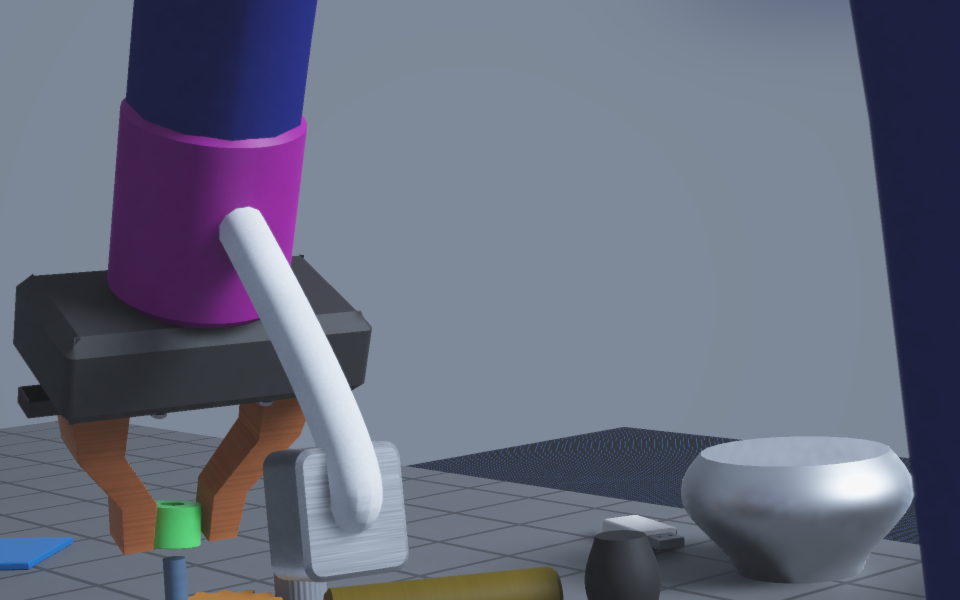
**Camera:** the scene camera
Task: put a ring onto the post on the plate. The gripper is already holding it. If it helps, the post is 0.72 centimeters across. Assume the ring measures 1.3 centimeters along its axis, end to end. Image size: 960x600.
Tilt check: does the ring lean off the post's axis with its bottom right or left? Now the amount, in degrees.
left, 5 degrees
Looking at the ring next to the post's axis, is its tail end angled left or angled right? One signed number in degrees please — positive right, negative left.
5
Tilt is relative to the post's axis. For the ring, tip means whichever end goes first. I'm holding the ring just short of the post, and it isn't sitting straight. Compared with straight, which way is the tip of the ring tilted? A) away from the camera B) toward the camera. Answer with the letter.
B
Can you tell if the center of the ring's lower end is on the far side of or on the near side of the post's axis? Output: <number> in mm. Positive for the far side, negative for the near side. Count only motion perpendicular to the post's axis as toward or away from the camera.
1
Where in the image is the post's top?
(174, 558)
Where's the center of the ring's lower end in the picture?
(171, 544)
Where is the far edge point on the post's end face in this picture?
(173, 556)
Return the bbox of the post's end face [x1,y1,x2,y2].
[162, 555, 185, 560]
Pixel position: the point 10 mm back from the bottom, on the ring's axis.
(172, 513)
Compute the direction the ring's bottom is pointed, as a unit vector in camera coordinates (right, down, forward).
[-0.03, 1.00, 0.03]
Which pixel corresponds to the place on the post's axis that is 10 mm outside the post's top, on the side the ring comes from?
(172, 527)
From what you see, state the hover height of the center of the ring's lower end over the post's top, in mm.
4 mm
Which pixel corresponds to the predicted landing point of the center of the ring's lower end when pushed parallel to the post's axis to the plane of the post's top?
(172, 557)
